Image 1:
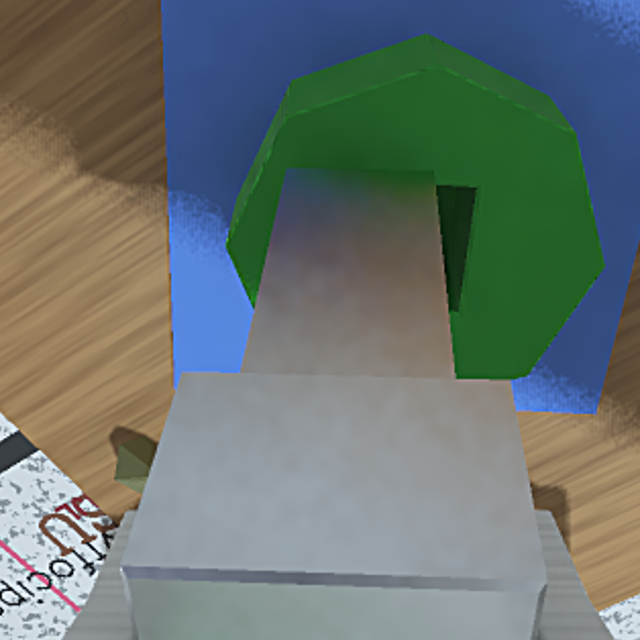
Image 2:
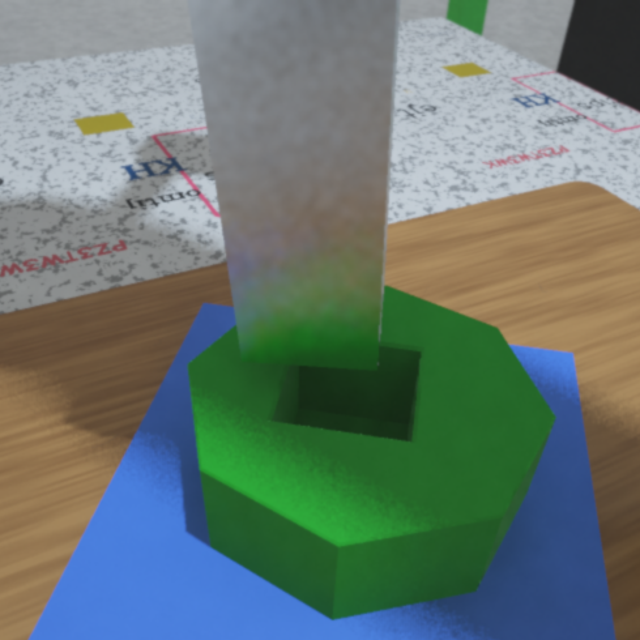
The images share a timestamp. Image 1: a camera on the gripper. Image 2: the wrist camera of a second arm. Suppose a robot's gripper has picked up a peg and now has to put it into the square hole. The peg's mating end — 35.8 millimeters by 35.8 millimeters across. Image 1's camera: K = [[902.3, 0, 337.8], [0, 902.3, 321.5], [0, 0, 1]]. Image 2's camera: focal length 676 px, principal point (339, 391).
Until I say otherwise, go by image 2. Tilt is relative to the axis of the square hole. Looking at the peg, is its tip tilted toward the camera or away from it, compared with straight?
away
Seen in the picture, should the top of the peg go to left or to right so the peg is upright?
right
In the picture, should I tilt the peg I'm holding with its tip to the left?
Yes
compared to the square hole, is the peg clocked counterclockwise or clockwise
counterclockwise
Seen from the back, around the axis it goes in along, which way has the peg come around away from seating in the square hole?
Counterclockwise
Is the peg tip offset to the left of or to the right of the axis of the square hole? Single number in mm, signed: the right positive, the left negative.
-10.6
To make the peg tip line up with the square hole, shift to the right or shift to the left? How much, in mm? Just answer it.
10.6 mm right
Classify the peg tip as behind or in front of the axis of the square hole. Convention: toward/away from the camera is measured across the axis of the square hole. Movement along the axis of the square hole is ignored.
behind
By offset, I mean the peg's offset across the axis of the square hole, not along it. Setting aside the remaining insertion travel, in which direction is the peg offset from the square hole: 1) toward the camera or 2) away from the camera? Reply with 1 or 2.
2
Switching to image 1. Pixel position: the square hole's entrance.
(399, 249)
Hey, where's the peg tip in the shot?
(359, 234)
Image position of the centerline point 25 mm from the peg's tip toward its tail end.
(356, 285)
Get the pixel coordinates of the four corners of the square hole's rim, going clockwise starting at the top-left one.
(334, 180), (477, 188), (458, 313), (326, 306)
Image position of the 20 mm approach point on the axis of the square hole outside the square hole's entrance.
(403, 283)
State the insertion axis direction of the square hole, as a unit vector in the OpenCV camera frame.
[0.00, -0.50, 0.87]
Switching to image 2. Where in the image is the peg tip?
(317, 321)
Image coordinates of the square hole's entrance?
(351, 381)
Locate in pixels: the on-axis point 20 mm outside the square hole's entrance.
(356, 325)
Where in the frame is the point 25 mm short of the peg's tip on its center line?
(314, 246)
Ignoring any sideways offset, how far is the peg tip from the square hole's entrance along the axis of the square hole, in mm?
12.2 mm
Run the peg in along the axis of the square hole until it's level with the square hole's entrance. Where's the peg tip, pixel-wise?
(316, 354)
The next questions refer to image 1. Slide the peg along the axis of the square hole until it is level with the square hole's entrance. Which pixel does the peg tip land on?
(358, 215)
